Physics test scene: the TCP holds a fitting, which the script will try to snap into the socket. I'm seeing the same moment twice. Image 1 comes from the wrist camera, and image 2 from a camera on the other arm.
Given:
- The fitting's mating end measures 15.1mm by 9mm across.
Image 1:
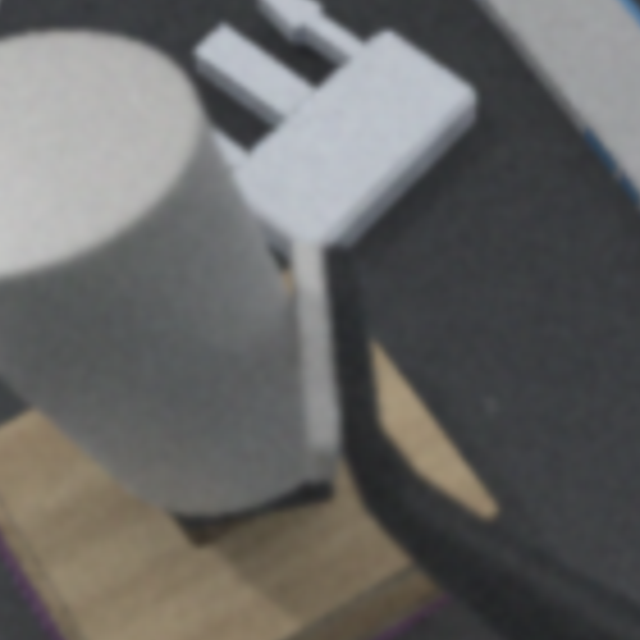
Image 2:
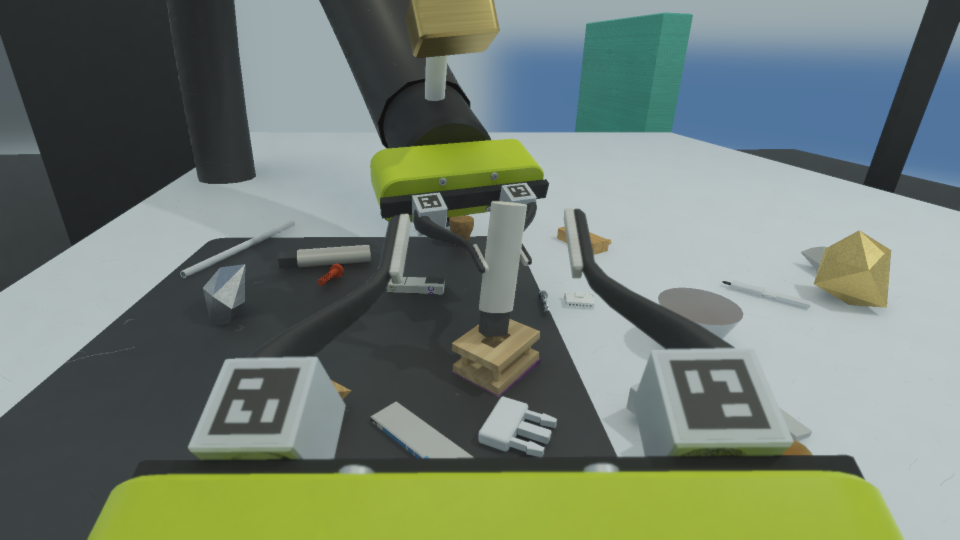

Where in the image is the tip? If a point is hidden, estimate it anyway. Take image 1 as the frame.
(253, 473)
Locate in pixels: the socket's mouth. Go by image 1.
(239, 469)
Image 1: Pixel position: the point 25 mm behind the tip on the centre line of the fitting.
(200, 403)
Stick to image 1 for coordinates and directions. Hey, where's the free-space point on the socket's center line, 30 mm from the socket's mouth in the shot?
(245, 321)
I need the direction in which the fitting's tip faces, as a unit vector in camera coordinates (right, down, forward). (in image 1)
[0.25, 0.24, 0.94]
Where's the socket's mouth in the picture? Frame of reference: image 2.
(495, 338)
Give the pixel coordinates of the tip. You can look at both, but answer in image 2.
(492, 333)
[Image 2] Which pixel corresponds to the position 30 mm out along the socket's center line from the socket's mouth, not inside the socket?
(495, 293)
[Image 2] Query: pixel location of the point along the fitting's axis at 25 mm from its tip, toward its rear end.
(498, 292)
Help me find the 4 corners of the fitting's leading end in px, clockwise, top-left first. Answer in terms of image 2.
(478, 331), (499, 329), (507, 335), (485, 337)
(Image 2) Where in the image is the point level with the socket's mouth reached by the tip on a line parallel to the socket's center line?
(492, 337)
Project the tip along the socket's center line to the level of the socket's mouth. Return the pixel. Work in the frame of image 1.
(253, 484)
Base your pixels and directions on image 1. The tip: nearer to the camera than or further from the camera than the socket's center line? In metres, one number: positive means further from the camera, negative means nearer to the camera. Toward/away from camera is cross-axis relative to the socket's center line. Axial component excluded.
-0.0015
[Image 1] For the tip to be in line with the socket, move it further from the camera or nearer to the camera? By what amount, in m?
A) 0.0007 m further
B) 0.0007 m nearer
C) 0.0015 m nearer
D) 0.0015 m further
D
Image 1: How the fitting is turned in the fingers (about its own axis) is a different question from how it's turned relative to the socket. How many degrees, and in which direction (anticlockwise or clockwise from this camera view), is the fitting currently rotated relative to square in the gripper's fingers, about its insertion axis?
8°, anticlockwise
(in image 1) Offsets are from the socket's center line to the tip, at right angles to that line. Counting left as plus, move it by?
1.4 mm
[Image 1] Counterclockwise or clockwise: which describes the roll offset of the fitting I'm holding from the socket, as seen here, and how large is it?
Clockwise, 23°.
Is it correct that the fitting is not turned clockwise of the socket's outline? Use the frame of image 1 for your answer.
No
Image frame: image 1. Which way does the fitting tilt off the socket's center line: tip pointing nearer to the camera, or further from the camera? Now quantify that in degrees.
11° further
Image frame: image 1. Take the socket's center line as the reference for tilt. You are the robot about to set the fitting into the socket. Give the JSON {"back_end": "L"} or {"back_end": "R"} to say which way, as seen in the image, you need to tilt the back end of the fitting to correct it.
{"back_end": "R"}
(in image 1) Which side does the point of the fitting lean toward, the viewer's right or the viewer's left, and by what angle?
The viewer's right, 11°
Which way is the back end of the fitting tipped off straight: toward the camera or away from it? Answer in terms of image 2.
The back end is tipped away from the camera.
